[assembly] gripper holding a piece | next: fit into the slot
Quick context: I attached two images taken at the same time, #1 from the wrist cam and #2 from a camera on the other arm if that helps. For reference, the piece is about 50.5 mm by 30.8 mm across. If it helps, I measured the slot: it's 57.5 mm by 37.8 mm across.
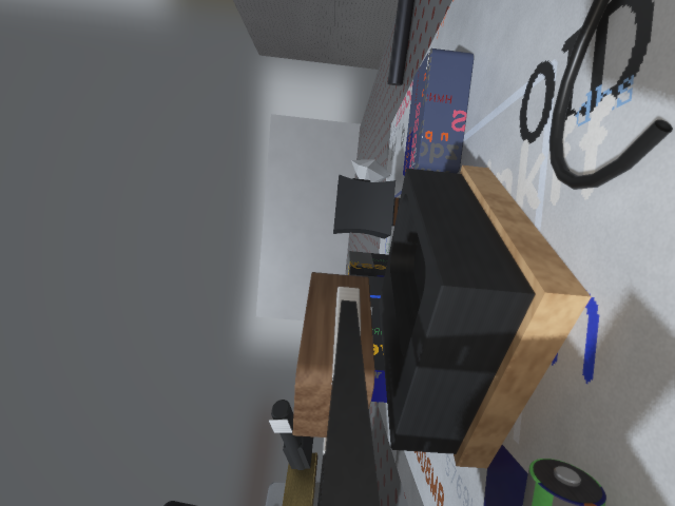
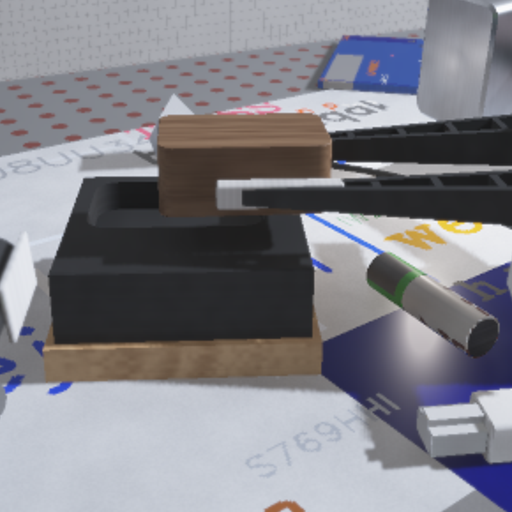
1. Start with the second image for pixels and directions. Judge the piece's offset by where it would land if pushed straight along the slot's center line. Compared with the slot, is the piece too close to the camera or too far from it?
Too close
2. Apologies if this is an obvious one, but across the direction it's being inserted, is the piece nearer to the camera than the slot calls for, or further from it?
nearer
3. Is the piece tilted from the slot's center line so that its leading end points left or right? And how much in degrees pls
0 deg
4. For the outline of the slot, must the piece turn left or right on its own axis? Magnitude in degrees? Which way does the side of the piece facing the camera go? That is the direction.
Left, 1 deg
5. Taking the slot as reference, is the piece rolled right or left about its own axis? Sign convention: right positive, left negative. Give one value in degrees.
1
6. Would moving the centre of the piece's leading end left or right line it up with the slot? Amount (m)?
Left, 0.021 m
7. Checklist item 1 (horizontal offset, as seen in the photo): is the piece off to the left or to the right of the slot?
Right
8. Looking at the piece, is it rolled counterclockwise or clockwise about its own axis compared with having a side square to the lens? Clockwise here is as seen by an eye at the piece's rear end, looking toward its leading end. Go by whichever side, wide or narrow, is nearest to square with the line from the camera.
Counterclockwise
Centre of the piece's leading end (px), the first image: [365, 350]
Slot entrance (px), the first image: [404, 267]
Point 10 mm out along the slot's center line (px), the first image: [376, 265]
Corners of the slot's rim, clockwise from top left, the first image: [404, 187], [428, 274], [402, 366], [389, 264]
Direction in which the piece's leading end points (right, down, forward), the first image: [0.99, 0.09, 0.05]
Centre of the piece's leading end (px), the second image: [242, 195]
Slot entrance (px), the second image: [177, 202]
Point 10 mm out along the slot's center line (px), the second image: [177, 175]
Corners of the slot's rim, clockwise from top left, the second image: [97, 182], [259, 180], [266, 225], [83, 228]
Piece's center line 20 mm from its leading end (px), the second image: [242, 134]
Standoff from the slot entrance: 0.012 m
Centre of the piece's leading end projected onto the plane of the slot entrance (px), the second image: [242, 229]
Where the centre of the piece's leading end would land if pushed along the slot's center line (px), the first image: [399, 353]
